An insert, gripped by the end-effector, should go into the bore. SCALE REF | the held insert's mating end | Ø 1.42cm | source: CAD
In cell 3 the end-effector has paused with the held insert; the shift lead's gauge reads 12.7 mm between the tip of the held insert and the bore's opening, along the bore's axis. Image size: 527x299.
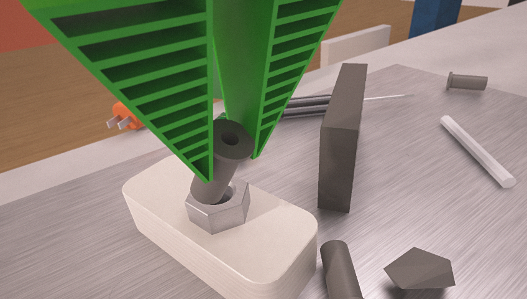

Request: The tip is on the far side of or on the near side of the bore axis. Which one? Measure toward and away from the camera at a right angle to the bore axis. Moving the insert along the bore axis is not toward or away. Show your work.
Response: Tip at (206, 190), bore at (217, 191)
Gap along the axis ≈ 12.7 mm
Pushed straight in, it lands at (211, 211)
Its miss has a component of 18.4 px to the near side
Scale that way ≈ 1.42 px/mm
Offset = 18.4 / 1.42 = 13.0 mm
Final answer: near side
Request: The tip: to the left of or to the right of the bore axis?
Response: left
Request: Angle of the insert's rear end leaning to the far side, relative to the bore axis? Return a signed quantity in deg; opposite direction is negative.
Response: -20
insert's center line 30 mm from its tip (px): (227, 144)
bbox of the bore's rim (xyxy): [201, 181, 232, 202]
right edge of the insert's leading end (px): (222, 189)
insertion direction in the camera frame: [0.07, 0.84, 0.54]
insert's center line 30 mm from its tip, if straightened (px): (193, 128)
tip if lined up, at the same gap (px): (213, 170)
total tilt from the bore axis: 29°
